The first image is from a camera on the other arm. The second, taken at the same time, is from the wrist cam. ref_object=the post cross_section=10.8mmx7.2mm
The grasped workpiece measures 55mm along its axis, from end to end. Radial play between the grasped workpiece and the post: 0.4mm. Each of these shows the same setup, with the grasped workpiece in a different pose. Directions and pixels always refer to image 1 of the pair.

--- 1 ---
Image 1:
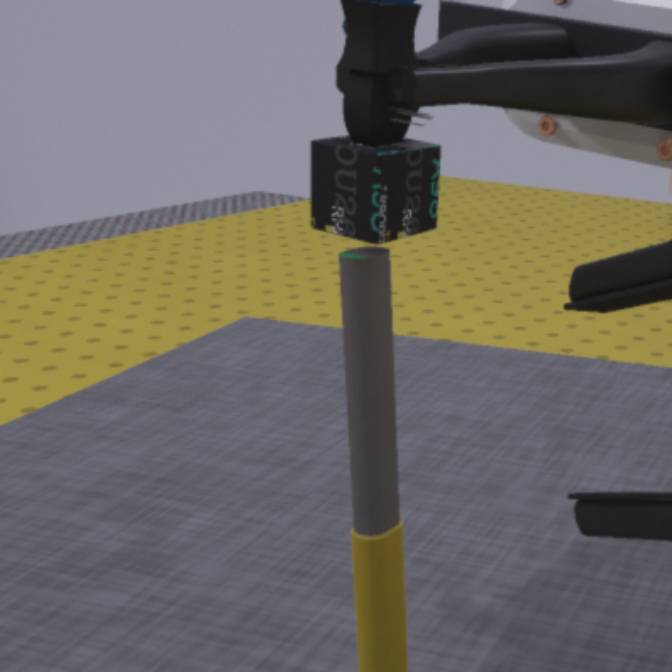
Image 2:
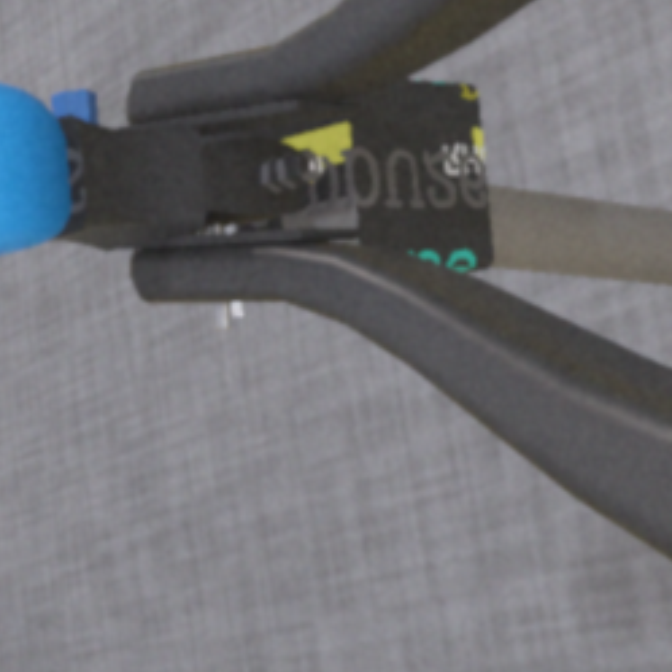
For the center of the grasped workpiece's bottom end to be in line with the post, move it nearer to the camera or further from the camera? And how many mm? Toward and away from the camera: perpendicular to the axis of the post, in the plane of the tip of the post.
4.5 mm nearer
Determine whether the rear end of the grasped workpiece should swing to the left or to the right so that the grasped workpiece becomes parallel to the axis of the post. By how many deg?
4° left
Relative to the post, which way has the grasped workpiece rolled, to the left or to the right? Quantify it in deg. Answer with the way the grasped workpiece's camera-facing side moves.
1° right
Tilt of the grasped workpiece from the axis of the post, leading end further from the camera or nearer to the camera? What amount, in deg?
3° further
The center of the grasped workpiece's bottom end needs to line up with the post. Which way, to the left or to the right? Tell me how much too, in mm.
2.1 mm left
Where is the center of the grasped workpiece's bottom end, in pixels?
(375, 228)
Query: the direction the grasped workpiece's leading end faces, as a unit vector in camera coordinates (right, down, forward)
[-0.10, 0.89, 0.44]

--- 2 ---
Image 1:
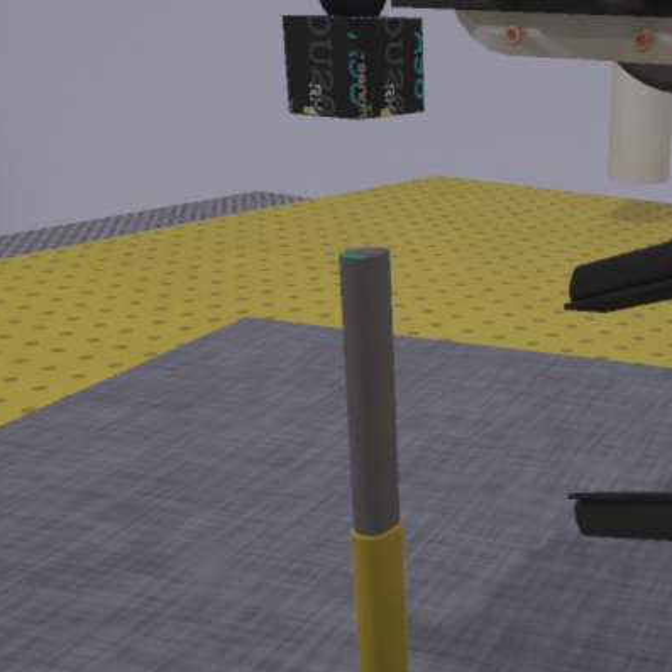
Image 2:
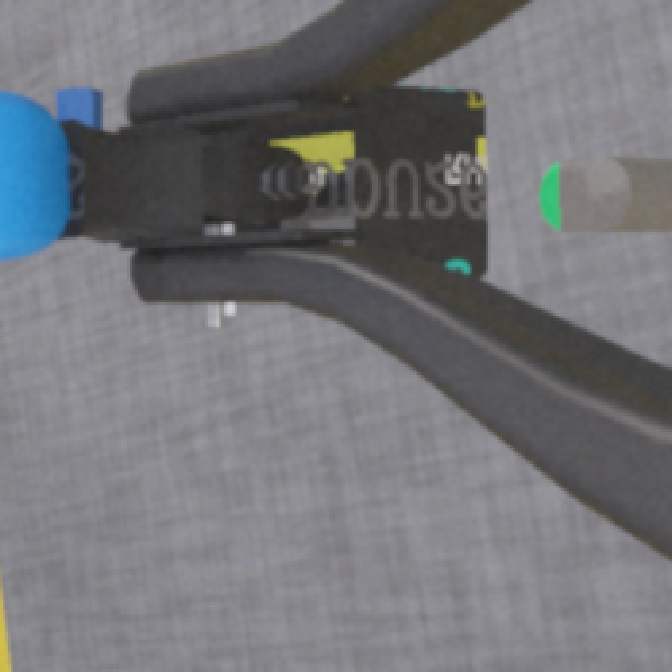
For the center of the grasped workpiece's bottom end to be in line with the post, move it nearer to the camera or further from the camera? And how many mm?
0.0 mm
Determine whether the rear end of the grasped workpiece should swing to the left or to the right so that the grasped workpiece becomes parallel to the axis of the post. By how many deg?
0°
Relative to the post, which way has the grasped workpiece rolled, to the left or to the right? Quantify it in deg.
0°
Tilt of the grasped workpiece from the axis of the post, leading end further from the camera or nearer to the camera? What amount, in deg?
0°
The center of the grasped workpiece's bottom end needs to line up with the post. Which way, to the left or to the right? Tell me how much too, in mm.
0.0 mm
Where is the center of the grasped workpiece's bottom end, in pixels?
(358, 112)
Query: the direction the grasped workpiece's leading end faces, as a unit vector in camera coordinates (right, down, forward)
[-0.03, 0.91, 0.41]

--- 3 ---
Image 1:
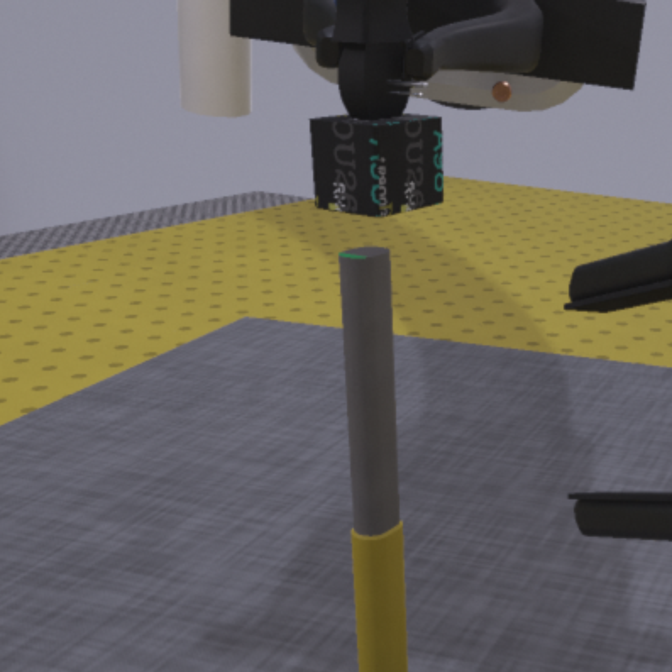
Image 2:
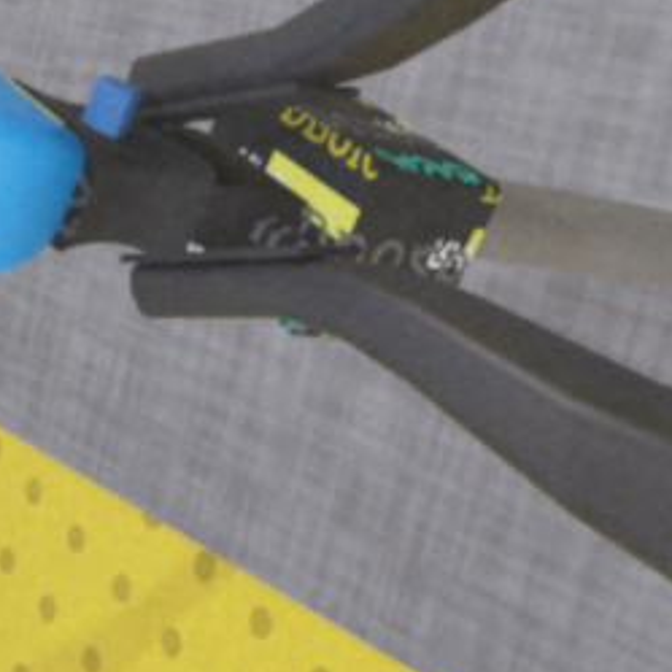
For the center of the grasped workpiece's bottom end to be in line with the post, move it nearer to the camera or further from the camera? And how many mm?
4.3 mm nearer
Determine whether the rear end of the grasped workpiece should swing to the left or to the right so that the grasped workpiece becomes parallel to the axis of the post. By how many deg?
0°
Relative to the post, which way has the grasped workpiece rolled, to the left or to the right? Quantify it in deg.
3° left
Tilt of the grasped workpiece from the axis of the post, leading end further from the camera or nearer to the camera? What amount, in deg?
0°
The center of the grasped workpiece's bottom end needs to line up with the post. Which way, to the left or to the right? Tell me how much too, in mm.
3.3 mm left
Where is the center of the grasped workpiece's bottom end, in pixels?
(380, 205)
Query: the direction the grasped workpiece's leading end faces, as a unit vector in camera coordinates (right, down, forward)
[-0.02, 0.91, 0.41]
